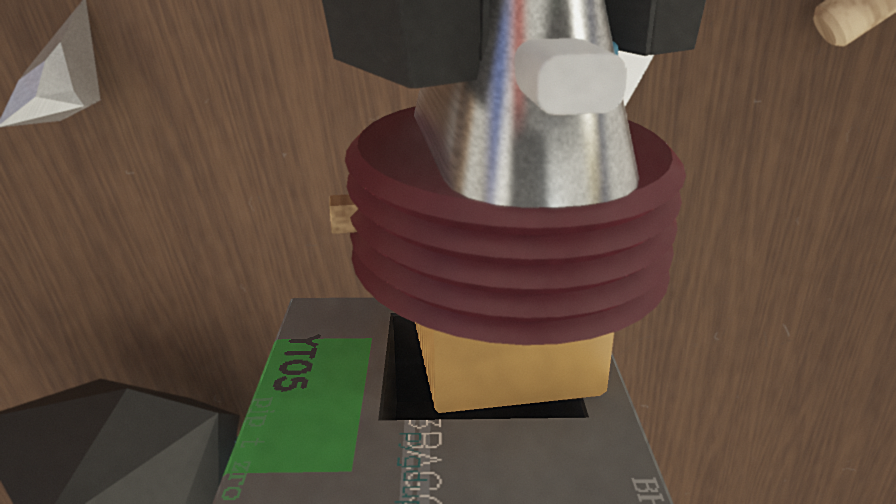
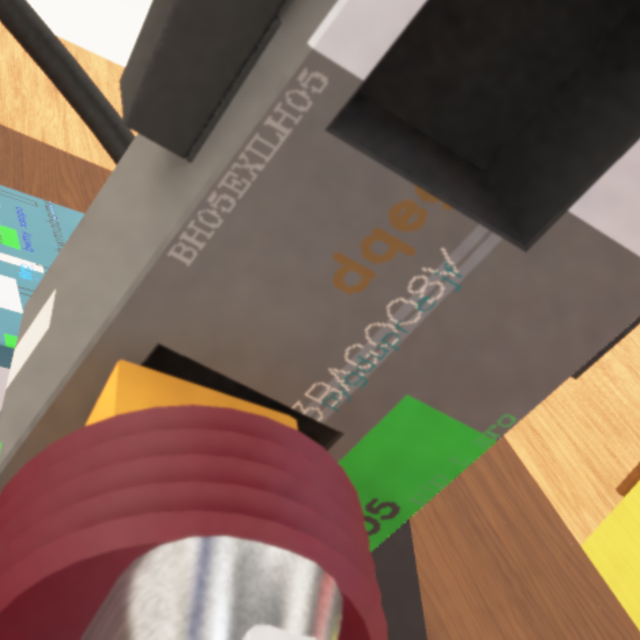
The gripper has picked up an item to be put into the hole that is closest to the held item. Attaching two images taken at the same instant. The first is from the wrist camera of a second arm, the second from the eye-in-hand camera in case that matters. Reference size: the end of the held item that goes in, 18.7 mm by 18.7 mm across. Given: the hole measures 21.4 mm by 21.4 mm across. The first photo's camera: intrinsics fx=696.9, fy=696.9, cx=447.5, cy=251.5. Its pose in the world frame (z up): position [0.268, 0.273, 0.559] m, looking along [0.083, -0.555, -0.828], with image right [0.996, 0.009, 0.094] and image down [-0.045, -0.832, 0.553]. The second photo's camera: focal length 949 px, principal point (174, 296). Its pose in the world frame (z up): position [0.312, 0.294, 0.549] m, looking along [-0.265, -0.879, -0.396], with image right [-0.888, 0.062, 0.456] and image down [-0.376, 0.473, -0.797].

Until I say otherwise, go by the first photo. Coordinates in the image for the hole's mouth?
(478, 359)
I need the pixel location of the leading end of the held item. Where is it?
(501, 357)
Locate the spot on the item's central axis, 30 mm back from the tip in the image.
(511, 106)
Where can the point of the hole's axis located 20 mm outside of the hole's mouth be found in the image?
(480, 201)
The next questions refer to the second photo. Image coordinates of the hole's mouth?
(193, 458)
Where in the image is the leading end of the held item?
(170, 449)
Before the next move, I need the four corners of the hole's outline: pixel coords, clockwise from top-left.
(159, 346), (339, 434), (222, 552), (53, 481)
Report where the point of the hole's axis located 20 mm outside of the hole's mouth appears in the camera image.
(196, 625)
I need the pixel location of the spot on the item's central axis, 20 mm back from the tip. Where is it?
(169, 616)
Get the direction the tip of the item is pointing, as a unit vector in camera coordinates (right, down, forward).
[0.00, -0.57, 0.82]
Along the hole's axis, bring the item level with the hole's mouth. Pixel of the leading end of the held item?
(170, 447)
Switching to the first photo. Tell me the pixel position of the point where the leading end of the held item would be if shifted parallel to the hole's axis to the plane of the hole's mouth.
(501, 358)
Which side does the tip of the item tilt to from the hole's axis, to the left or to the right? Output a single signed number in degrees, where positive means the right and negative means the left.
0
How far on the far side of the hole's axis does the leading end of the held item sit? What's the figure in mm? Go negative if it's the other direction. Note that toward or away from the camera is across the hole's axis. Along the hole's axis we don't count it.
0
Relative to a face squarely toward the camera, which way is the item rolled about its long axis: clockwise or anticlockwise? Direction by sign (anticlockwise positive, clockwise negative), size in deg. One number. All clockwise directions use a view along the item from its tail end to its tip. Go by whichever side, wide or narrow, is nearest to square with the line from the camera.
15
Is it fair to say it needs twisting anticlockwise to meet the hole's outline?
No
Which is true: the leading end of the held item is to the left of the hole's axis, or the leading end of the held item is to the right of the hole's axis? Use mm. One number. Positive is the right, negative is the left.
3
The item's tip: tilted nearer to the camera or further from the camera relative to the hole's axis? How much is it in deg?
further, 1°
